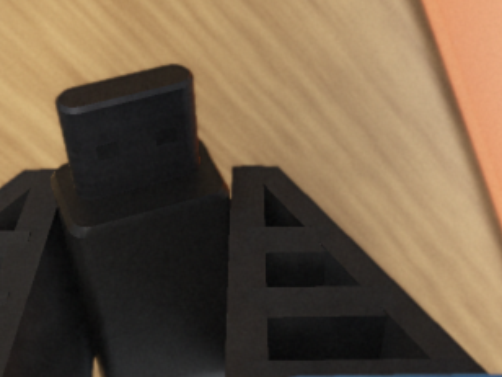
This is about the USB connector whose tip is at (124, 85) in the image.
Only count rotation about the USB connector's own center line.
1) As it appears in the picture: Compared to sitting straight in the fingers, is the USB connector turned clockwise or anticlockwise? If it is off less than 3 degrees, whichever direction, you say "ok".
Anticlockwise

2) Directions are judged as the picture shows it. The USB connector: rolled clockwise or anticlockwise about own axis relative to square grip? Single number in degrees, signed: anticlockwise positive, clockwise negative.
21

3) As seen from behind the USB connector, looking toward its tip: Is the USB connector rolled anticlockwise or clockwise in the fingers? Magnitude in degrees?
21 degrees clockwise

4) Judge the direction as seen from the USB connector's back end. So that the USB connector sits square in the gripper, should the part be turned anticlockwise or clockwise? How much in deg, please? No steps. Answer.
21 degrees anticlockwise
